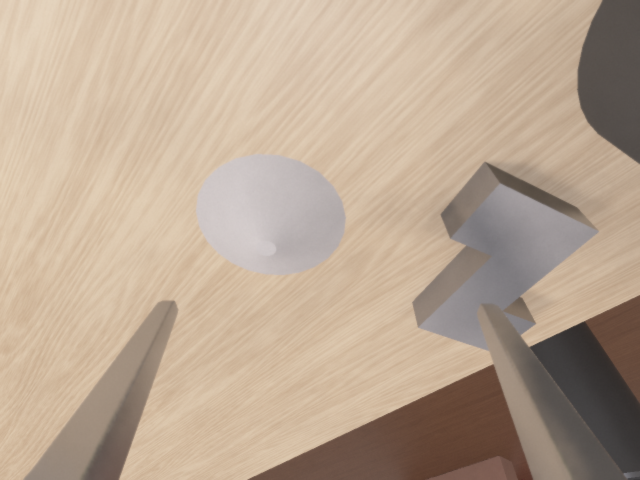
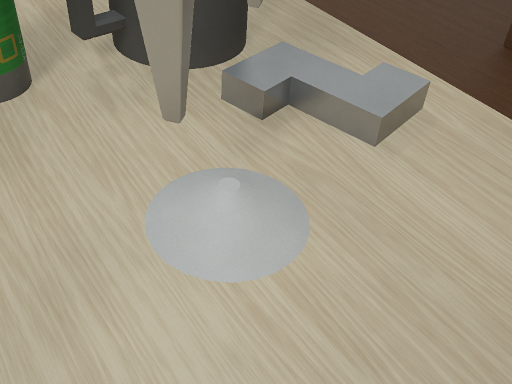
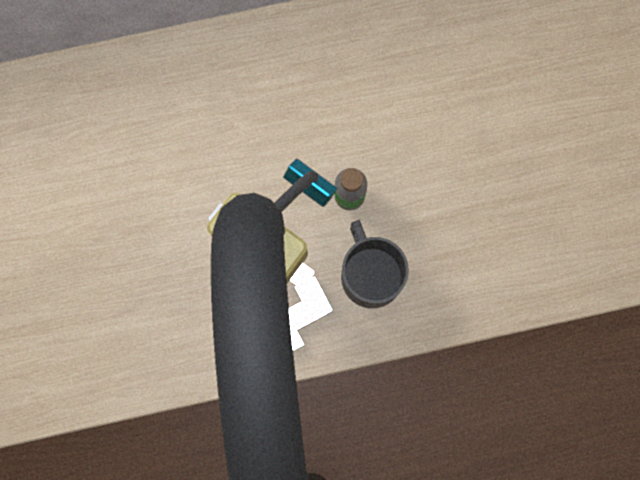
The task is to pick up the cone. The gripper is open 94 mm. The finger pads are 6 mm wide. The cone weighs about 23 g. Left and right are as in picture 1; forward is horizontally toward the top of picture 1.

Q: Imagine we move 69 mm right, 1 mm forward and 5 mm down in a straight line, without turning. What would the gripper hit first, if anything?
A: Nothing
